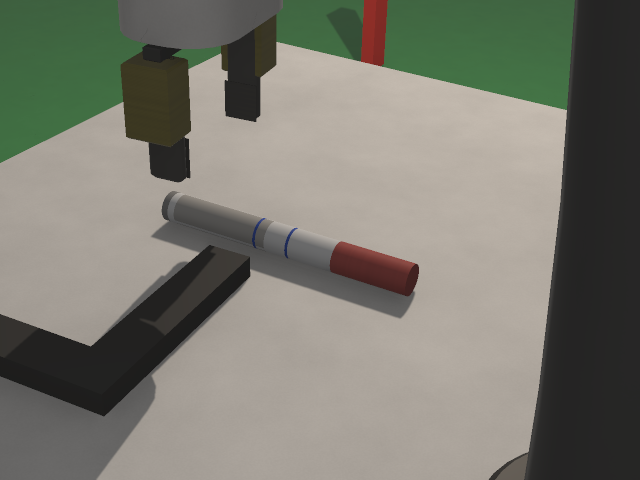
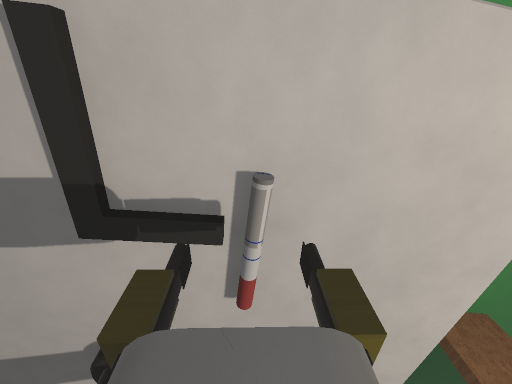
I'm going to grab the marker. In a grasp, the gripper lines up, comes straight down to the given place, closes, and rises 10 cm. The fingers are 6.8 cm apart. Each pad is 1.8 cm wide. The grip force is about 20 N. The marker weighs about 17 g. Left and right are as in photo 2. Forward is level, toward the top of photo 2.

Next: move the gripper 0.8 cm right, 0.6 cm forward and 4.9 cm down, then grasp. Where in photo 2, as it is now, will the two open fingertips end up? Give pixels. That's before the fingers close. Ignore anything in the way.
[213, 203] and [298, 203]

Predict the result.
It's held firmly, and lifts cleanly.
